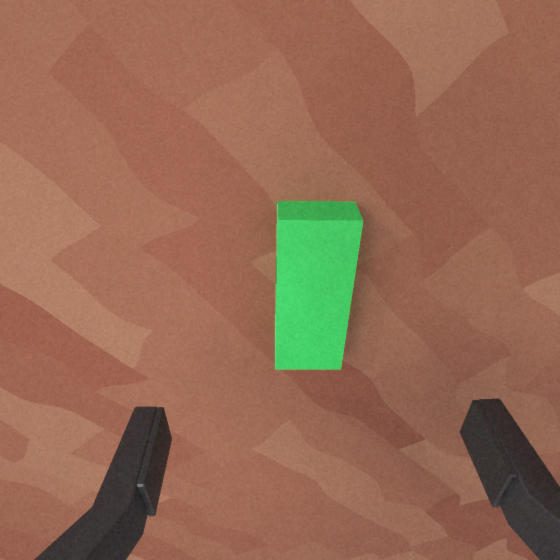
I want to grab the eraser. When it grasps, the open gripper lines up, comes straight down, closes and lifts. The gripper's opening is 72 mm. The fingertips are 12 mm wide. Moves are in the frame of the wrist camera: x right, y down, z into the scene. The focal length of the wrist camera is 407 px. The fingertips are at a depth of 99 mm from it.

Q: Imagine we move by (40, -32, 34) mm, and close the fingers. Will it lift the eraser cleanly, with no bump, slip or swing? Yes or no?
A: No
